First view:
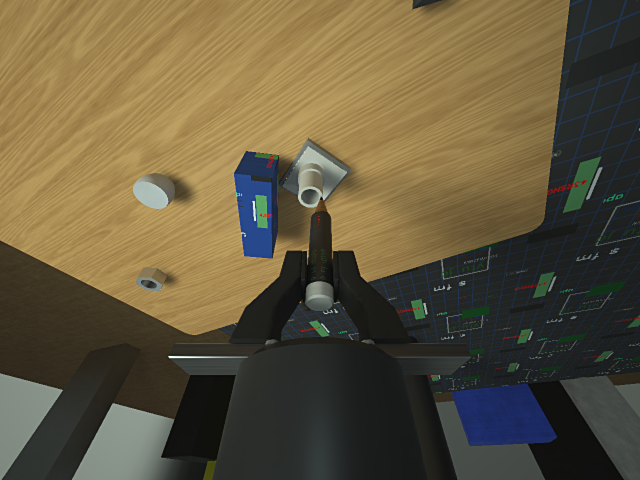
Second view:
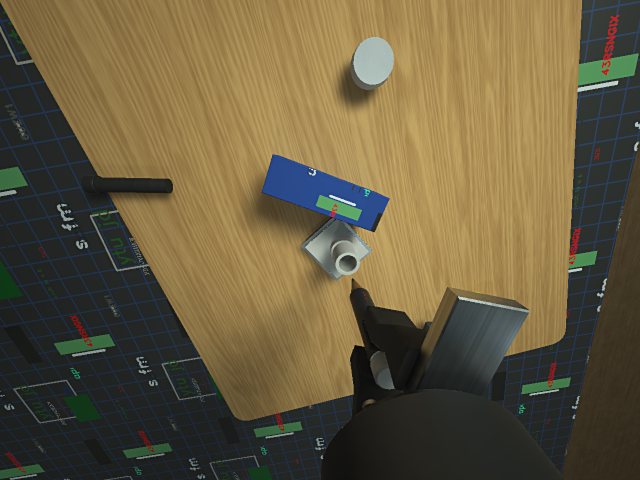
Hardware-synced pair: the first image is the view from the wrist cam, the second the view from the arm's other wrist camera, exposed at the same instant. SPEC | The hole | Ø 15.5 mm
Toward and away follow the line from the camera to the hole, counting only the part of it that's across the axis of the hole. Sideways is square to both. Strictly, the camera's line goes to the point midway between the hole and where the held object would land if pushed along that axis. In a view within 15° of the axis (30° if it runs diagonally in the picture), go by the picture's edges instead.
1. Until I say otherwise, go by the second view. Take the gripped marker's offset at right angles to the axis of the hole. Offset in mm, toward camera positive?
-10.8 mm
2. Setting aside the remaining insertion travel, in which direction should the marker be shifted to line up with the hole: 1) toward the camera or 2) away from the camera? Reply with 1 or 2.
1
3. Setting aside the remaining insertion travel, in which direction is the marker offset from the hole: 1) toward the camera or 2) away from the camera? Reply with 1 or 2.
2
